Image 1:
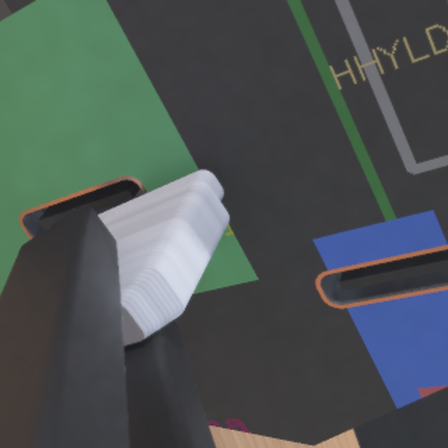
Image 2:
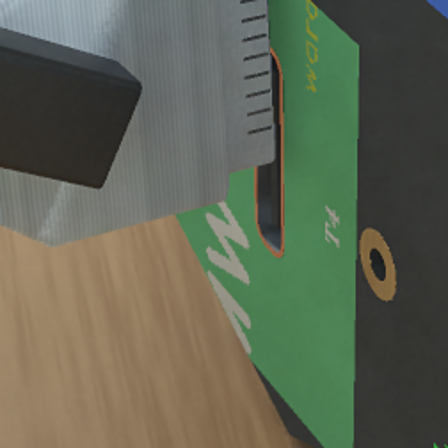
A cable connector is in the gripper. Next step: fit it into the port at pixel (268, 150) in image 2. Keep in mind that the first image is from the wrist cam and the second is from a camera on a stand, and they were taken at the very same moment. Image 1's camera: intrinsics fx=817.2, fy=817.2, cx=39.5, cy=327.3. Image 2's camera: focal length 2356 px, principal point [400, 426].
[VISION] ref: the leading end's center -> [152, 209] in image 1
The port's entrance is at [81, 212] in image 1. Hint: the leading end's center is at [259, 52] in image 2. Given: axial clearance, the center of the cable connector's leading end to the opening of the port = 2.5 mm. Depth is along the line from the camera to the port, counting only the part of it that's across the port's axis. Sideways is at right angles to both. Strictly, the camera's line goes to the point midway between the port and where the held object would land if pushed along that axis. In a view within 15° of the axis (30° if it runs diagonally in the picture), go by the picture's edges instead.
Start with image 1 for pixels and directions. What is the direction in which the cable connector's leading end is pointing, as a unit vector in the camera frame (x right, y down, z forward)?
[0.43, -0.64, 0.63]
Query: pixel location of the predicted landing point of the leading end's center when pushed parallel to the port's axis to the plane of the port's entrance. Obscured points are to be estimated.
[156, 201]
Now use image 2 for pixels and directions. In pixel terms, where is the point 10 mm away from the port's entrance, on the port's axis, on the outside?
[202, 167]
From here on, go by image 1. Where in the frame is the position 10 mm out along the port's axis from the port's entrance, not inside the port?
[61, 240]
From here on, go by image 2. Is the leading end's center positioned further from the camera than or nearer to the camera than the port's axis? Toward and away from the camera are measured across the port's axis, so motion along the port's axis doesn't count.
Nearer
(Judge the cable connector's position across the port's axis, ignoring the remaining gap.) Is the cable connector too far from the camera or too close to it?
Too close to the camera, by 12 mm.
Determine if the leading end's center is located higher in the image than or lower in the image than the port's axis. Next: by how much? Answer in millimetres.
13 mm higher
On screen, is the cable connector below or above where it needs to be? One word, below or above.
above
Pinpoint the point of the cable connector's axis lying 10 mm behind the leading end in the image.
[190, 69]
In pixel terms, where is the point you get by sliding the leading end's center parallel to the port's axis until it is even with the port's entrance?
[277, 48]
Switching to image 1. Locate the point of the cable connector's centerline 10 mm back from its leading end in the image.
[133, 238]
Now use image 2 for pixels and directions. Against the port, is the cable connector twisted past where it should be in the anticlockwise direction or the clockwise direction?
anticlockwise
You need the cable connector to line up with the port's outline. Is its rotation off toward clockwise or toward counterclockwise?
It's off toward counterclockwise.
